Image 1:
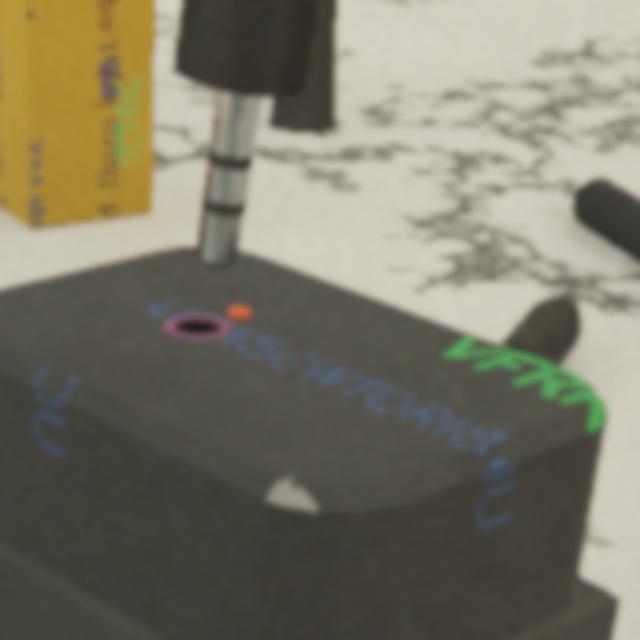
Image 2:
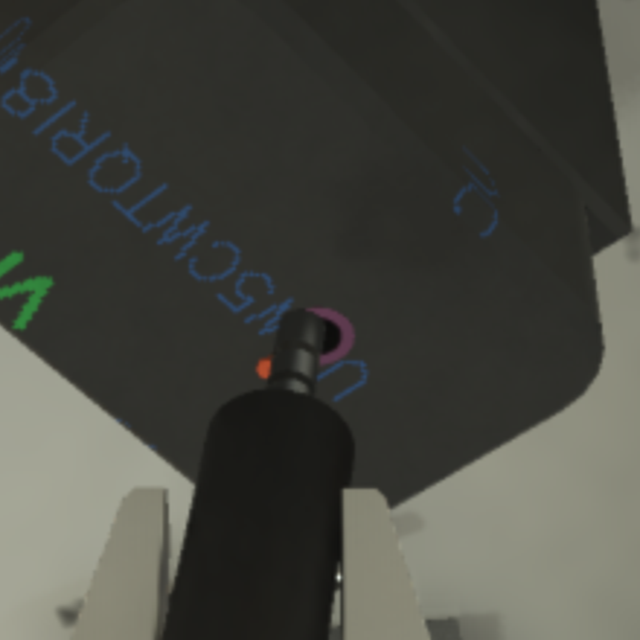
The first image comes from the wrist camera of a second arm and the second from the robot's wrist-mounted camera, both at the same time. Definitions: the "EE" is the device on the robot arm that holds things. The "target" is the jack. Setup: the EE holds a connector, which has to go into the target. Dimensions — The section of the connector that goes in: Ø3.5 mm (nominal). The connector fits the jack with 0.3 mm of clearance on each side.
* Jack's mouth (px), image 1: (198, 327)
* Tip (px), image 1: (215, 262)
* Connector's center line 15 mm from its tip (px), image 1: (243, 62)
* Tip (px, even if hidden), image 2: (302, 323)
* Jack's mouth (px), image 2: (316, 336)
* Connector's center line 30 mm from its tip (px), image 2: (251, 608)
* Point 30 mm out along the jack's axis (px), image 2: (315, 615)
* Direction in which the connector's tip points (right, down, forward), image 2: [0.19, -0.68, 0.70]
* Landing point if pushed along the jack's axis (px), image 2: (303, 255)
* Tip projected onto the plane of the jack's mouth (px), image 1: (212, 361)
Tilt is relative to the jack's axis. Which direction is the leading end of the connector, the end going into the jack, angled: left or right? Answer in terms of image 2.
right
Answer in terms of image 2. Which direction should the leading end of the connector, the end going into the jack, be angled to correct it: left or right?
left
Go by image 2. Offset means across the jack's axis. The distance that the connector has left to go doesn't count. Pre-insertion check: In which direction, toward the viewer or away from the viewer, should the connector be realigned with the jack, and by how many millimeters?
Away from the viewer, 8.1 mm
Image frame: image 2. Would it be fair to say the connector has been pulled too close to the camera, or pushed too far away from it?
pulled
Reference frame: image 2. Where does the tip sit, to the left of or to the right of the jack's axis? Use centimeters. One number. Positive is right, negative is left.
-0.11
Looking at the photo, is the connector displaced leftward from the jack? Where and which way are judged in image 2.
Yes
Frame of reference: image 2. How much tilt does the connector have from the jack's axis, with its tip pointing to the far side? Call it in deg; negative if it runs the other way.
2
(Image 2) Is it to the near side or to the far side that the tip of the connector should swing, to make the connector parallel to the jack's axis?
Near side
